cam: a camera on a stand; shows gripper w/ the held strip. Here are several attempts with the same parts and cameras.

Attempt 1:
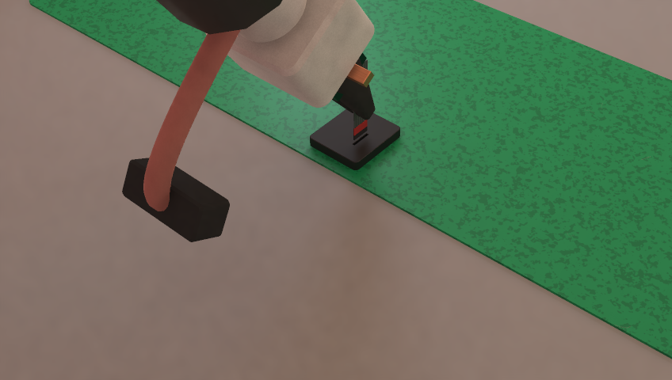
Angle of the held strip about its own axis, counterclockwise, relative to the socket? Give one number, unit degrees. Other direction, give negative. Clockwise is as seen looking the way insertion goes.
0
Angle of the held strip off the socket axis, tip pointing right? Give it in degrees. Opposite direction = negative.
0
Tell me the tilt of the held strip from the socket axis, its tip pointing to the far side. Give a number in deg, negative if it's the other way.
0
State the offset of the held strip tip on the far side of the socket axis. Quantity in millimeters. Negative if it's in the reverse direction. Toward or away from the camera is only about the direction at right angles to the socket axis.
0.0
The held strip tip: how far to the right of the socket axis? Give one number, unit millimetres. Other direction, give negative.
0.0
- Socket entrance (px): (360, 139)

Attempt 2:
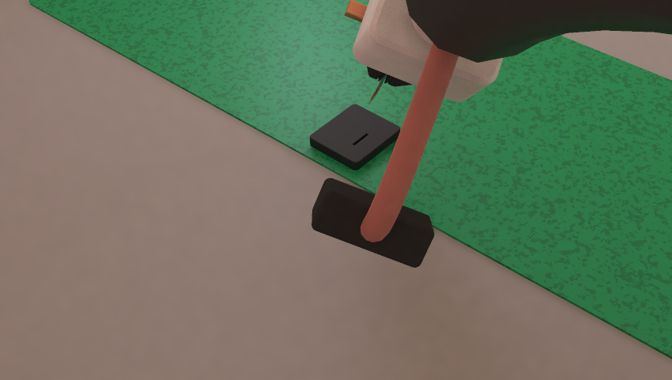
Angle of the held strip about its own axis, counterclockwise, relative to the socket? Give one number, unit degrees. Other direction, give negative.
16
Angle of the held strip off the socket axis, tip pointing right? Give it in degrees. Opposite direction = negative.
-21
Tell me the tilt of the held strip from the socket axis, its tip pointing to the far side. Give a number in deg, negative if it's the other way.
6
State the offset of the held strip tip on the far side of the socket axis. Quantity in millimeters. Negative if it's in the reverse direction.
9.3
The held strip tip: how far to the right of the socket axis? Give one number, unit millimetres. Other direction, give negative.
7.9
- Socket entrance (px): (360, 139)

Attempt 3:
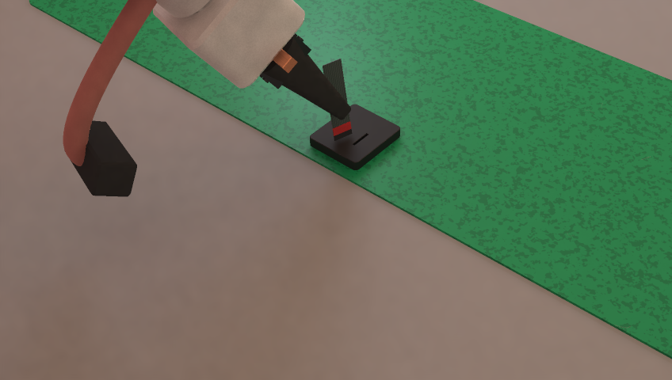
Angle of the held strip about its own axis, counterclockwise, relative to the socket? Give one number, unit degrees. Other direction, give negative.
-19
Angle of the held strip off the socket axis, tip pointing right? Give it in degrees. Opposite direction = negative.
7
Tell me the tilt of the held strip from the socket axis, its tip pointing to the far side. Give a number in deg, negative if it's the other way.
-6
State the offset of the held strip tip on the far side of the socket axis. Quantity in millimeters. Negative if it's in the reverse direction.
1.0
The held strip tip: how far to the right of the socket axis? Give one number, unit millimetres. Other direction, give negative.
-11.5
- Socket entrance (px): (360, 139)

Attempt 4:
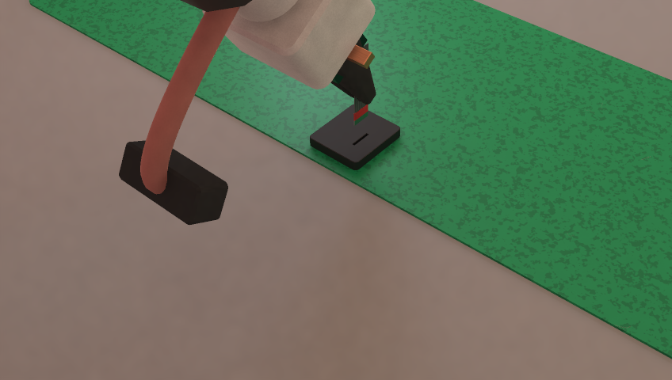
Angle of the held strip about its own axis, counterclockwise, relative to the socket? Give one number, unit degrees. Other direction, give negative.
0
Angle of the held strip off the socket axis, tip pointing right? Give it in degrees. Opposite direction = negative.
0
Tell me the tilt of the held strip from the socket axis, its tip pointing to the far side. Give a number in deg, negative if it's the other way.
0
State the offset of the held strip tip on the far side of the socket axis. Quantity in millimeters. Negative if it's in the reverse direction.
0.0
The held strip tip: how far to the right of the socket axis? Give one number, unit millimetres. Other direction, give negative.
0.3
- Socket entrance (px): (360, 139)
